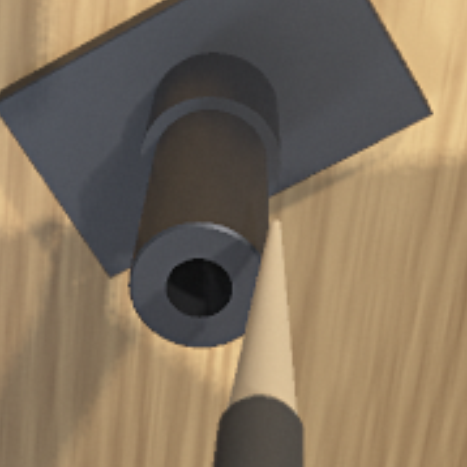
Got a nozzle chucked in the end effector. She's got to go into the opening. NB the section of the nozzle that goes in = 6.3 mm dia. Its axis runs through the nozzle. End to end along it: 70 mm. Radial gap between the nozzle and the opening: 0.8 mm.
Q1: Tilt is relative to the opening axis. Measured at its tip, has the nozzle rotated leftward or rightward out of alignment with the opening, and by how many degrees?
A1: Rightward, 3°

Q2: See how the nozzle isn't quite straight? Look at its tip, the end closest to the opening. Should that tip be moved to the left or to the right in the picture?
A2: Left

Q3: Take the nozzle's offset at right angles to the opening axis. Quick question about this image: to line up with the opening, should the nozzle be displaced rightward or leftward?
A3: It should be displaced leftward.

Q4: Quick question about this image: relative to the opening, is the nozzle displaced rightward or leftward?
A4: It's displaced rightward.

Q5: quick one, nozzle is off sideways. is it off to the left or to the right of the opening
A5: to the right

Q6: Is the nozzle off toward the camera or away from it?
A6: toward

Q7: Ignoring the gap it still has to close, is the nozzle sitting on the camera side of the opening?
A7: Yes

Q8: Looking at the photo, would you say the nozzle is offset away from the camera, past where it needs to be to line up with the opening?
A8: No

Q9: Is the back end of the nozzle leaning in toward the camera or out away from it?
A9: away
